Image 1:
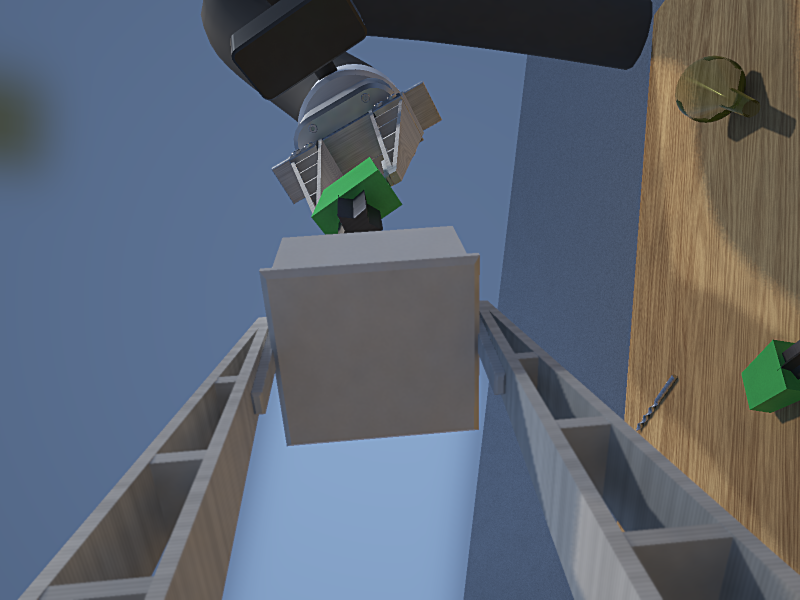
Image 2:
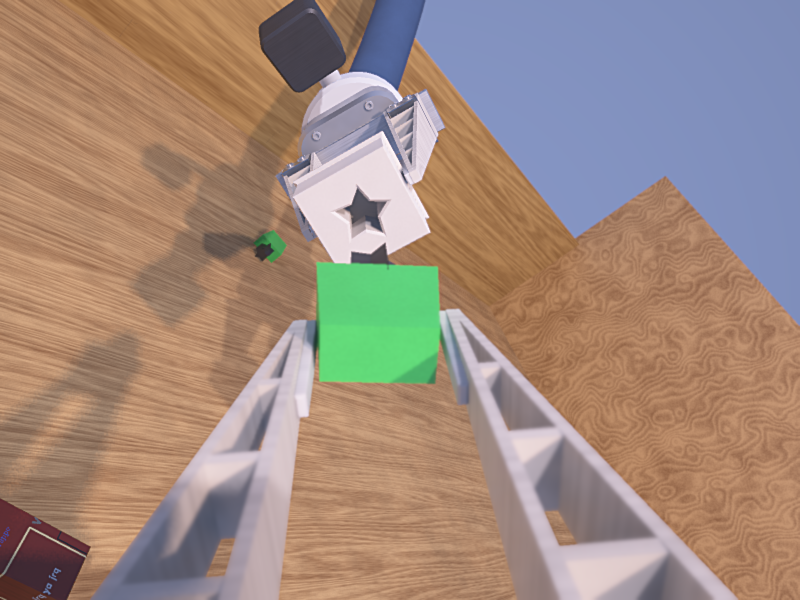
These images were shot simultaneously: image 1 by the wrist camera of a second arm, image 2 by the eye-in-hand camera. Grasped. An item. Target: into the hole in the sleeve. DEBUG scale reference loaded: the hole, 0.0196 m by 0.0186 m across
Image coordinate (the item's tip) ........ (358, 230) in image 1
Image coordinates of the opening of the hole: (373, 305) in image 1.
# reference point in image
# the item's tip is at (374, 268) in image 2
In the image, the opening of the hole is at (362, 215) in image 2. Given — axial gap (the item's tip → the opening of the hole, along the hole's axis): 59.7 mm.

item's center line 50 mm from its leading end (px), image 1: (355, 188)
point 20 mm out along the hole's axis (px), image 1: (371, 274)
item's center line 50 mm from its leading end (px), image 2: (378, 346)
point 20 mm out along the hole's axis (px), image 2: (363, 231)
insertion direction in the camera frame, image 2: [-0.07, -0.40, 0.92]
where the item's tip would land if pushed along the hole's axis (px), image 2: (370, 211)
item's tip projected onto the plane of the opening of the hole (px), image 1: (360, 307)

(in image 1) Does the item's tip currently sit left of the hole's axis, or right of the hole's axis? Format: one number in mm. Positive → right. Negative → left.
-3.2

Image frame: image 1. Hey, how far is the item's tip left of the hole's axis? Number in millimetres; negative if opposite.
3.2

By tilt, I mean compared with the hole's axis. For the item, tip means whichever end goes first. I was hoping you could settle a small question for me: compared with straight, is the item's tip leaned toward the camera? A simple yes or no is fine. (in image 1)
No

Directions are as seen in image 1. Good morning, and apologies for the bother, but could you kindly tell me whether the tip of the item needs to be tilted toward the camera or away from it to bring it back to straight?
Toward

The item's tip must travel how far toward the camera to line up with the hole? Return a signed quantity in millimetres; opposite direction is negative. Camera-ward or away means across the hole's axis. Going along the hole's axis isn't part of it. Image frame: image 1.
0.2

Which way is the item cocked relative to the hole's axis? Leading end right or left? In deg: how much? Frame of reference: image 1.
right, 1°

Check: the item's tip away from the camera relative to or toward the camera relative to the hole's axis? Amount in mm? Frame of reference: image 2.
toward, 1.3 mm

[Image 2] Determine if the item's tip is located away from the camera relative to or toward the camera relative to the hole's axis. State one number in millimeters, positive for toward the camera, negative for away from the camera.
1.3
